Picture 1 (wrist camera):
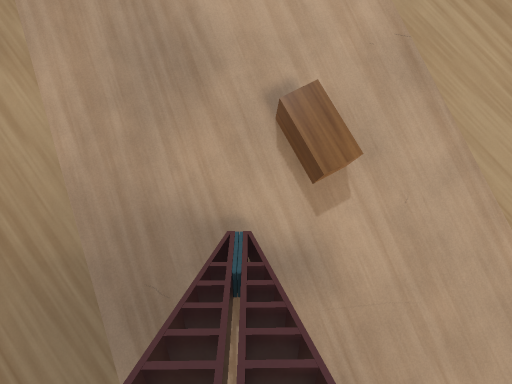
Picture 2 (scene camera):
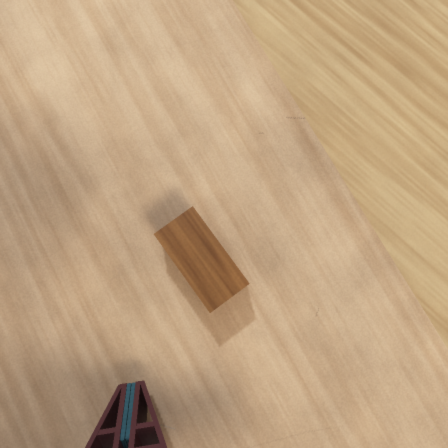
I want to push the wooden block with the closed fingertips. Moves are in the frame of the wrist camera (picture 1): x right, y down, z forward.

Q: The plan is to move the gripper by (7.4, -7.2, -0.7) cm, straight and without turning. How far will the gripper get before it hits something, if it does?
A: About 4.3 cm

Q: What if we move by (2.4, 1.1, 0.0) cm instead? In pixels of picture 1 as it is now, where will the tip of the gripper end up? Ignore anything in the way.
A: (290, 265)

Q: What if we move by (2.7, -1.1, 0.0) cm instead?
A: (296, 220)

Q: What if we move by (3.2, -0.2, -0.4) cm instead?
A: (308, 241)

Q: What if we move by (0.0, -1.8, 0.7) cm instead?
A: (240, 204)

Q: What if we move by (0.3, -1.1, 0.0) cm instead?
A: (246, 220)

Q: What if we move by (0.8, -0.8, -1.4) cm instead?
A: (255, 231)
